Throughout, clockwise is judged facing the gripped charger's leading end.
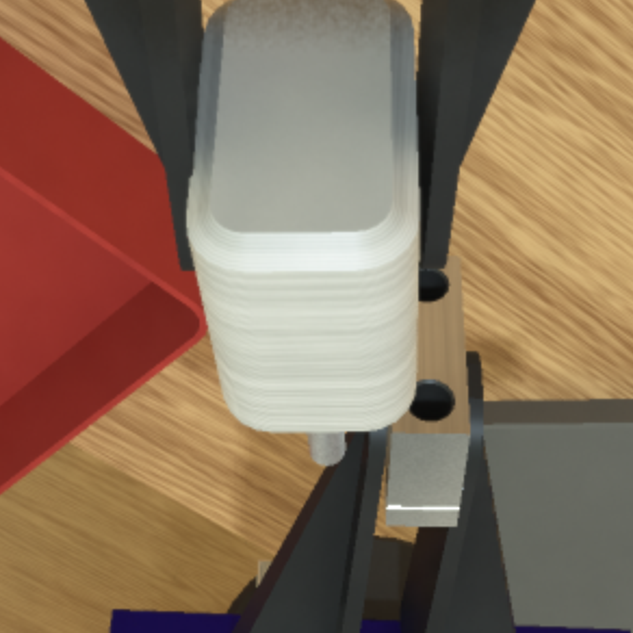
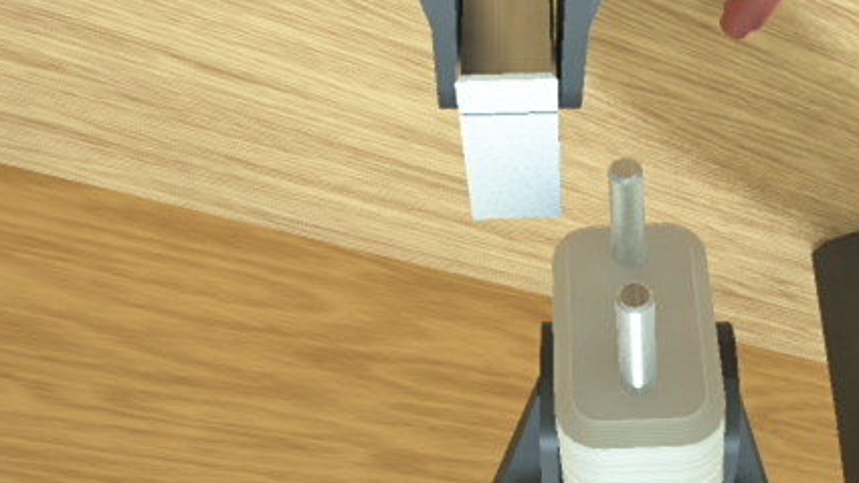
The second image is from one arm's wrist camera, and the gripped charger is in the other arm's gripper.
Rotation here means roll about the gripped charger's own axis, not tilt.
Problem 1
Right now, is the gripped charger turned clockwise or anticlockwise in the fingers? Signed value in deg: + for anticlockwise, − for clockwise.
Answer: 2

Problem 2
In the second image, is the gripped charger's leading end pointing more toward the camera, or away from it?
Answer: toward
